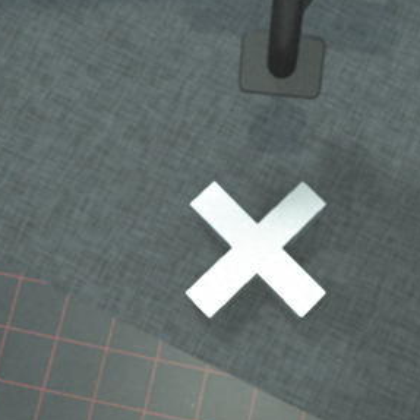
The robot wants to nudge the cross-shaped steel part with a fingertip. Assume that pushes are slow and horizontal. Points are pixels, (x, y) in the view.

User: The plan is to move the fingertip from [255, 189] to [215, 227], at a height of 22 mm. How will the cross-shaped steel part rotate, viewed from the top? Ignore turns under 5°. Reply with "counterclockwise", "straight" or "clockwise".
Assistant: counterclockwise
